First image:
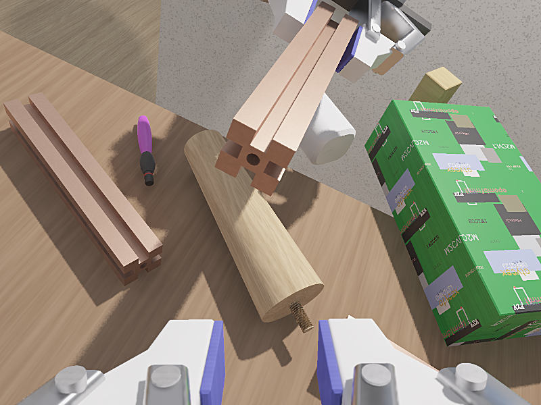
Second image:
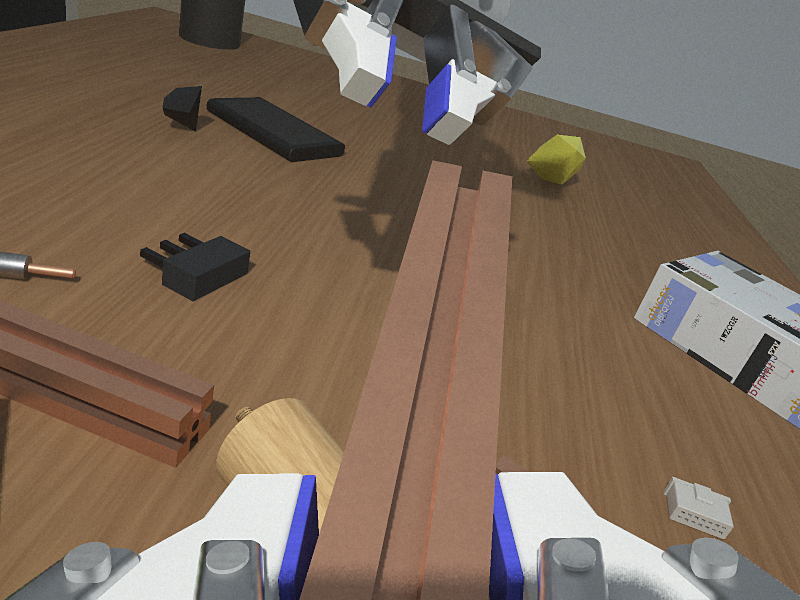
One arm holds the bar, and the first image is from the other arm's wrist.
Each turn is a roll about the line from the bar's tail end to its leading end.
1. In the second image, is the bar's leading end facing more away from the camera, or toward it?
away

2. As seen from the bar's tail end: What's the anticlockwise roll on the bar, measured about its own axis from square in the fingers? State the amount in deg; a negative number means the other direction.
-8

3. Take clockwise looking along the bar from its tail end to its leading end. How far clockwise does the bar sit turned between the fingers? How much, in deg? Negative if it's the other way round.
+8

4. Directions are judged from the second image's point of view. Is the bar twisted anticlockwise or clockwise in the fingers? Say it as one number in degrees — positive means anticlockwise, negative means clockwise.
-8

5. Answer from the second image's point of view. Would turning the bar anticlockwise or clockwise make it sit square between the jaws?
anticlockwise
